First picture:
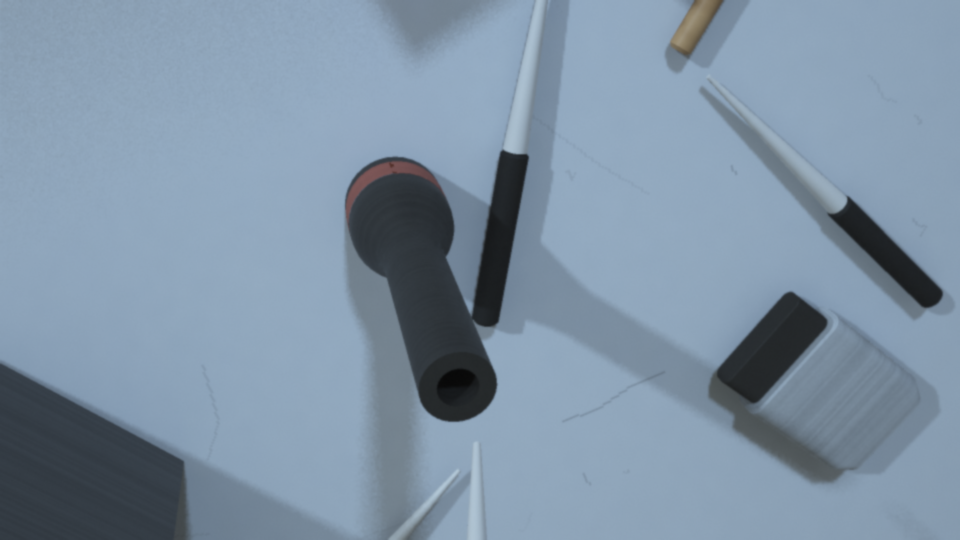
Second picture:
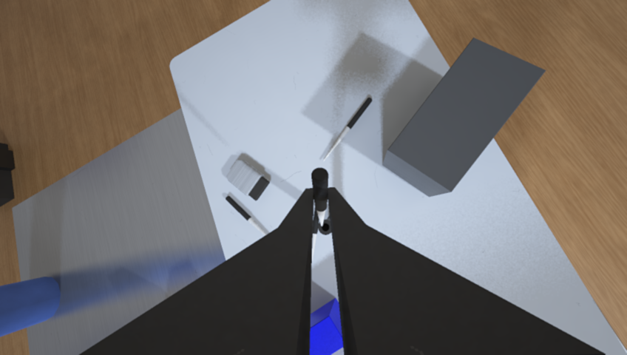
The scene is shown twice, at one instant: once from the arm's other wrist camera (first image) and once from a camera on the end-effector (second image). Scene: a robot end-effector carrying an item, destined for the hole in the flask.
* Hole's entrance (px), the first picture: (458, 387)
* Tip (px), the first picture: (476, 444)
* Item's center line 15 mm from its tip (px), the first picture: (476, 532)
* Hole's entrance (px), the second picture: (325, 227)
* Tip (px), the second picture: (321, 225)
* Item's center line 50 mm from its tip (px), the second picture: (321, 206)
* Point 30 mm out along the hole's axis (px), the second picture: (317, 230)
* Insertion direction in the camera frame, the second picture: [0.22, 0.14, 0.96]
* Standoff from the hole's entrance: 12.2 mm
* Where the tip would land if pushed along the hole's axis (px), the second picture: (324, 224)
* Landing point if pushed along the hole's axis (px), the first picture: (461, 400)

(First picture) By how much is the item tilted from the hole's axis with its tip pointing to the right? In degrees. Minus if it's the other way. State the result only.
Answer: 14

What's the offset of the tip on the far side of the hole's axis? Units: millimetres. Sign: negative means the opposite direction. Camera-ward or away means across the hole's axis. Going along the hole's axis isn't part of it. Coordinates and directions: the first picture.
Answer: 2.3

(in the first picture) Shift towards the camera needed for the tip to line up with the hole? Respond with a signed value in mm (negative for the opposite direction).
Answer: 2.3

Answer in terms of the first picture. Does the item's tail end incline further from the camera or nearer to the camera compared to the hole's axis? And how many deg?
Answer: Further, 12 degrees

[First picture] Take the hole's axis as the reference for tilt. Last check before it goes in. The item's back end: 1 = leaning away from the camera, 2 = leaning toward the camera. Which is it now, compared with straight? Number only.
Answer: 1
